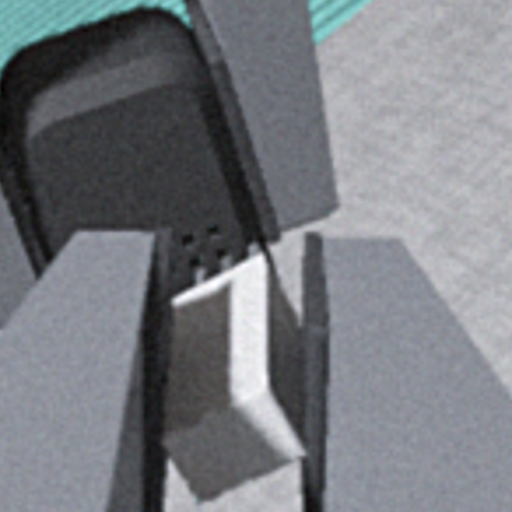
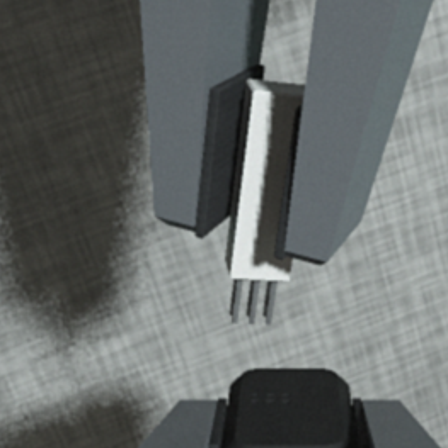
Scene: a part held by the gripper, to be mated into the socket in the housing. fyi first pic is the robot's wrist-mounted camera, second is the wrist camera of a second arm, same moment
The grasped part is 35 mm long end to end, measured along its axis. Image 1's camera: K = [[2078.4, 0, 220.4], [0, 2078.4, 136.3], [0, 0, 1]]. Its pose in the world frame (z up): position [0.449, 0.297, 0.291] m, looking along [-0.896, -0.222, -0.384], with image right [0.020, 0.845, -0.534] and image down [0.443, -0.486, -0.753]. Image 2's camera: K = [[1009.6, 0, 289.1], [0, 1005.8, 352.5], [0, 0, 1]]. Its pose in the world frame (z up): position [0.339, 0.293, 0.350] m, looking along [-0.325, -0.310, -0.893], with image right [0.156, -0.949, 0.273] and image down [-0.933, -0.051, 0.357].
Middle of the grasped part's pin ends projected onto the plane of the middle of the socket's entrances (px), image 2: (251, 408)
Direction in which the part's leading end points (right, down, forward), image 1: [0.01, -0.29, 0.96]
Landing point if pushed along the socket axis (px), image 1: (209, 204)
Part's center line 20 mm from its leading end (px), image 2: (267, 193)
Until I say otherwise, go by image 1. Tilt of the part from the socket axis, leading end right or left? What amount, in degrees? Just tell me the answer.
8 degrees right
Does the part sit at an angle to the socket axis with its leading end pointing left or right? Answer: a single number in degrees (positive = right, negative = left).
8
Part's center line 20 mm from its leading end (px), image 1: (233, 364)
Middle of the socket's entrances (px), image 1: (193, 252)
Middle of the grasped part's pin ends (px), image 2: (249, 319)
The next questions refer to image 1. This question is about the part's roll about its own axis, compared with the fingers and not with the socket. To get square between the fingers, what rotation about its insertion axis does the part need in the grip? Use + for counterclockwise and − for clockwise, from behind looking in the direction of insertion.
-29°
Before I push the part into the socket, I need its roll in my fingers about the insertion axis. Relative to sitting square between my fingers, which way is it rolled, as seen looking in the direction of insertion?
Counterclockwise
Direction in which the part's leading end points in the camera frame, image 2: [-0.14, 0.87, 0.48]
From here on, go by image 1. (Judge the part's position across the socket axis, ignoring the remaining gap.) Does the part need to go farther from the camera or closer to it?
Farther from the camera, by 4.1 mm.
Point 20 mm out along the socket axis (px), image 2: (269, 277)
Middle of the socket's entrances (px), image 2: (270, 398)
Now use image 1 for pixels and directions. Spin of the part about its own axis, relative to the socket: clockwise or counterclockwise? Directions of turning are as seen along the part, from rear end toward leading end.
Counterclockwise
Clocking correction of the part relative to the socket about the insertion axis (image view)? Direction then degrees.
CW 11 deg
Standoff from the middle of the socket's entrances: 14.7 mm
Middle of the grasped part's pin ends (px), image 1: (235, 273)
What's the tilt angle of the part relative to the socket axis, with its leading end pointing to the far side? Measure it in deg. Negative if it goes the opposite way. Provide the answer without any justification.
8
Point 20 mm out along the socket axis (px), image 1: (228, 352)
